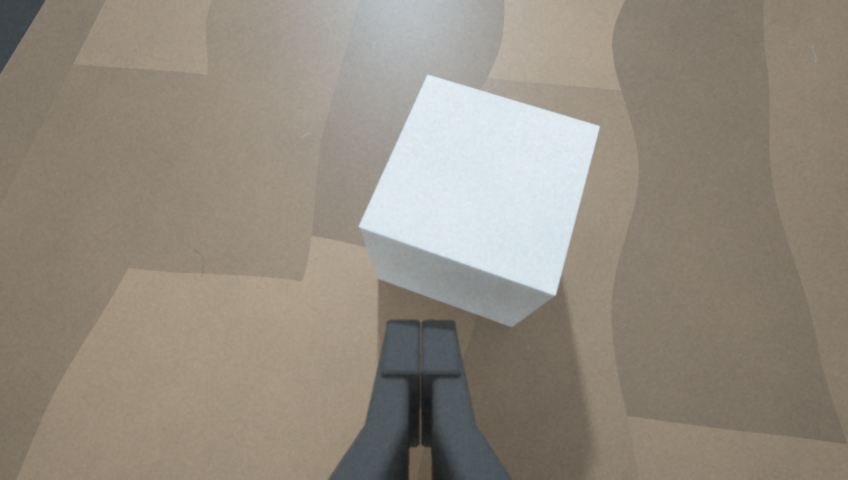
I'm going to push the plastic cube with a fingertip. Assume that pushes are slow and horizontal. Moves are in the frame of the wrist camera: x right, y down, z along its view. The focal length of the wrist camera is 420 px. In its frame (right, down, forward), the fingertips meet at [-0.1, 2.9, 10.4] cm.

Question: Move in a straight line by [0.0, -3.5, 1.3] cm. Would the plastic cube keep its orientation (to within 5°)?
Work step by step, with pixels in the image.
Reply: The push goes from [420, 356] to [421, 216].
In the image, it goes mostly up.
The center of mass is at [473, 212].
The push's line passes left of the center of mass.
Pushing up, left of the center of mass, turns it clockwise.
Answer: No

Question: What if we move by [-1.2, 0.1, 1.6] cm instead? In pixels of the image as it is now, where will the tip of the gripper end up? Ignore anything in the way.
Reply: [379, 344]

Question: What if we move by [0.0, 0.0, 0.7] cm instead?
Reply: [421, 347]

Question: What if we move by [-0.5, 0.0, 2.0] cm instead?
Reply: [402, 337]

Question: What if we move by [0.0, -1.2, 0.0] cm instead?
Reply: [420, 309]
